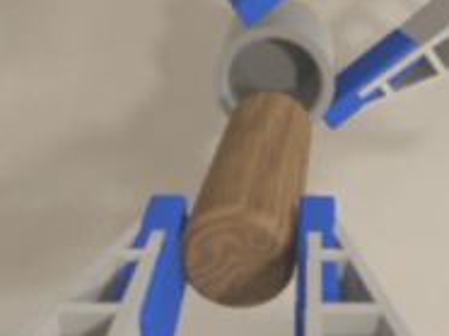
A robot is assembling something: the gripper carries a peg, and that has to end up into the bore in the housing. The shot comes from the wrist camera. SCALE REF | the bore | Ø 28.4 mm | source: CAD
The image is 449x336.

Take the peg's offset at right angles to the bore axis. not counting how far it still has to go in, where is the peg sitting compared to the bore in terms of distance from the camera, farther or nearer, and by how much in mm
farther, 5.1 mm
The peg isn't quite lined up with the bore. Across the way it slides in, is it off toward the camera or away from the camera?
away
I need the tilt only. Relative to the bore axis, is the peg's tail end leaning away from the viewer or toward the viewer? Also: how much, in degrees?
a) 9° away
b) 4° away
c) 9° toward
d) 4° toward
d
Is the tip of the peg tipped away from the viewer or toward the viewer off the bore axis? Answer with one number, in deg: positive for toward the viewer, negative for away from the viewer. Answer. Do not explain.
-4
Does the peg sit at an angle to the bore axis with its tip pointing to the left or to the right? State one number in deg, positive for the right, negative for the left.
3
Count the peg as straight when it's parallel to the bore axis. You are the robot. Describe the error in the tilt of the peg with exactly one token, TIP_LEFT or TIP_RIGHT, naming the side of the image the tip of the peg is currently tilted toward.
TIP_RIGHT
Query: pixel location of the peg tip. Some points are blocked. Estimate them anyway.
[270, 128]
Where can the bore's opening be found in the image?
[273, 84]
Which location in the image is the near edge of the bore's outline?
[279, 40]
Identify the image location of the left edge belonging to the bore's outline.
[226, 78]
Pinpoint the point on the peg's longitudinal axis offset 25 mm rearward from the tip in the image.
[260, 166]
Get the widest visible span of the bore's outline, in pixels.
94
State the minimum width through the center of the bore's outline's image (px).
86
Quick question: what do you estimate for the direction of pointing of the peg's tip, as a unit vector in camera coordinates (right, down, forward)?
[0.03, -0.33, 0.94]
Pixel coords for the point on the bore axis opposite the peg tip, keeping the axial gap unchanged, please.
[270, 112]
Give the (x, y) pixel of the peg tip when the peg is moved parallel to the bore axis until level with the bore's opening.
[274, 99]
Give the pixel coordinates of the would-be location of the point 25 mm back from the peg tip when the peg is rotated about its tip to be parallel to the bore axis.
[264, 173]
